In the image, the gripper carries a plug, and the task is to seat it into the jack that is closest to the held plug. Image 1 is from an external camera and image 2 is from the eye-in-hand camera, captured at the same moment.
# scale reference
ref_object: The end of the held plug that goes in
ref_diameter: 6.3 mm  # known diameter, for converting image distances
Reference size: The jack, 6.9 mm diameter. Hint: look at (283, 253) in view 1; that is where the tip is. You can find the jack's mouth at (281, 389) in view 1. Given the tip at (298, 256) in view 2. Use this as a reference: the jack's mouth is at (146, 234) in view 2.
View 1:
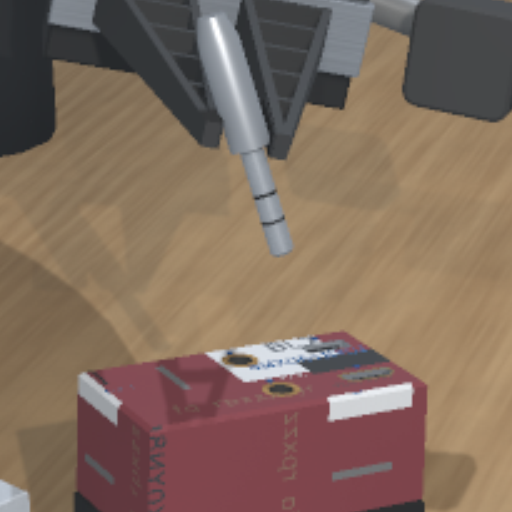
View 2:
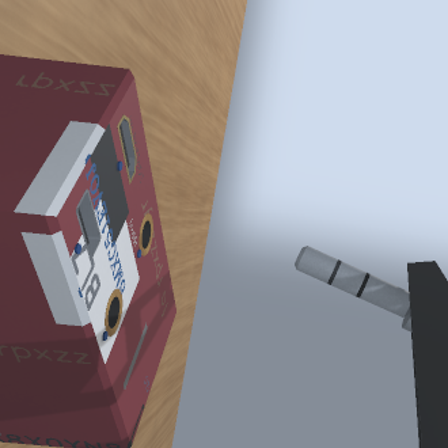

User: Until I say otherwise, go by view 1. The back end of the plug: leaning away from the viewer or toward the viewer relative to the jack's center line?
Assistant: away
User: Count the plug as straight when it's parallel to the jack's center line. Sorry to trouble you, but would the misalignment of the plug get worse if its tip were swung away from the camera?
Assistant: No
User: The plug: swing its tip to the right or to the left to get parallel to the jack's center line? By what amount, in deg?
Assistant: left, 18.4°
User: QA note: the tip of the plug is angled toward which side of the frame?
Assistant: Right
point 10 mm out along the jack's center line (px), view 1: (282, 353)
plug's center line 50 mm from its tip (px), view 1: (228, 74)
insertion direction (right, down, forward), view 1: [-0.04, 0.98, 0.21]
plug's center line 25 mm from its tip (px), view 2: (392, 298)
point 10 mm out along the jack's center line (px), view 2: (188, 238)
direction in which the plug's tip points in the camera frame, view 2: [-0.91, -0.42, -0.07]
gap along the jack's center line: 37 mm
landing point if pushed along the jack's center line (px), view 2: (142, 240)
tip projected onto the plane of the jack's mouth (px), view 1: (278, 386)
